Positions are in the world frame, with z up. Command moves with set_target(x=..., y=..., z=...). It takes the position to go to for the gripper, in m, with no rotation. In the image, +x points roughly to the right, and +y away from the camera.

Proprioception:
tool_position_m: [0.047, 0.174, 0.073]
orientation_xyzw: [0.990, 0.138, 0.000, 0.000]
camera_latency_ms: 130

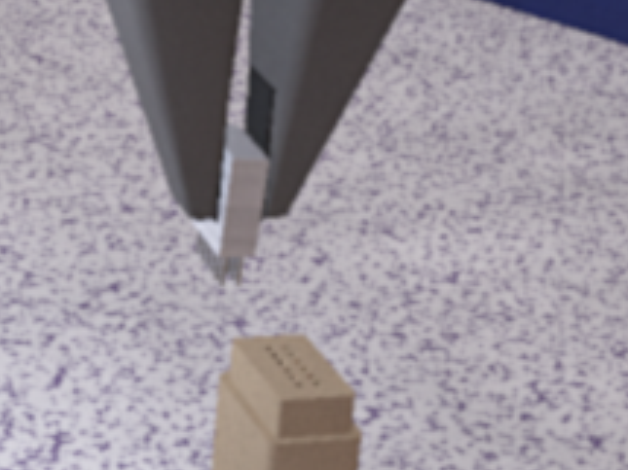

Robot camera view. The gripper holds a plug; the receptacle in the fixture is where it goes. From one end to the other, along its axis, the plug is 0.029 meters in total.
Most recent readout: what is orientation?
[0.990, 0.138, 0.000, 0.000]
